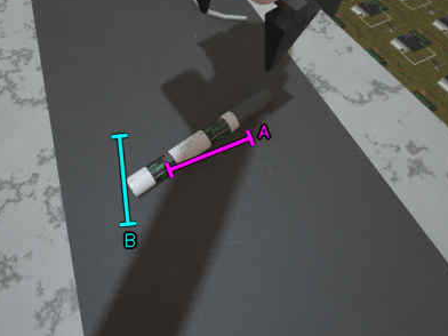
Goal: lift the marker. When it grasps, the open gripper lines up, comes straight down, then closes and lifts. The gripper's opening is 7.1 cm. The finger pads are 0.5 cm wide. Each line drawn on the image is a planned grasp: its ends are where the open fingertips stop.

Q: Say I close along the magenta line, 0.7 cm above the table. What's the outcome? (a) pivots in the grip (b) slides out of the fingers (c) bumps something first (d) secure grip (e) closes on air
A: c
